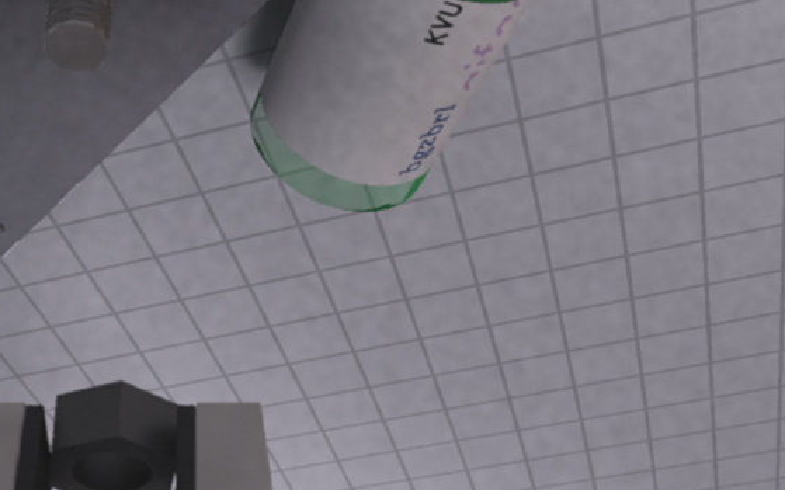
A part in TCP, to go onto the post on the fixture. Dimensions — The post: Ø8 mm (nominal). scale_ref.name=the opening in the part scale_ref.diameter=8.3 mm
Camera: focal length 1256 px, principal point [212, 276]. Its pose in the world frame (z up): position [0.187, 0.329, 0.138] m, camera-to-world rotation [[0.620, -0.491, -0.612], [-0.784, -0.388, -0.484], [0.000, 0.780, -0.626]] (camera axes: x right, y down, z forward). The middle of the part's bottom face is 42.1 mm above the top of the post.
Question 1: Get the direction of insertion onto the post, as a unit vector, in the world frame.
[0.00, 0.00, -1.00]

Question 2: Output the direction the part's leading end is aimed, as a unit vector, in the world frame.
[0.00, 0.00, -1.00]

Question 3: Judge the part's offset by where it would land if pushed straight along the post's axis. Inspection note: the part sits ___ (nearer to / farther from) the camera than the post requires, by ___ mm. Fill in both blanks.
Farther from, 14 mm

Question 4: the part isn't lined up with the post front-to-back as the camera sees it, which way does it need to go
forward, toward the camera

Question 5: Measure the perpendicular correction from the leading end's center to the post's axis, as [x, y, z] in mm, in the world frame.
[7.7, 13.5, 0.0]

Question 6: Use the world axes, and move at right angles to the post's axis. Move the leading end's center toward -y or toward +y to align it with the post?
+y

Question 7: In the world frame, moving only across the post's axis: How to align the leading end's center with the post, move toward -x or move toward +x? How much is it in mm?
8 mm +x

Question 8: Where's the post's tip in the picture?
[75, 48]

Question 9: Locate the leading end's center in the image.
[115, 416]

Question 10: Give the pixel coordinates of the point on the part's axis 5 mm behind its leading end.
[113, 457]

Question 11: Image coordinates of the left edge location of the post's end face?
[43, 45]

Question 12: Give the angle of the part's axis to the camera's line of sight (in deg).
58

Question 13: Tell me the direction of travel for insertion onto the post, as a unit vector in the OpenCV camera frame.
[0.00, -0.78, 0.63]

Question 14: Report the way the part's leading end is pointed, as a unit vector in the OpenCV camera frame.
[0.00, -0.78, 0.62]

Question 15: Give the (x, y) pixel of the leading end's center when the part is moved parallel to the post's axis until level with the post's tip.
[131, 135]
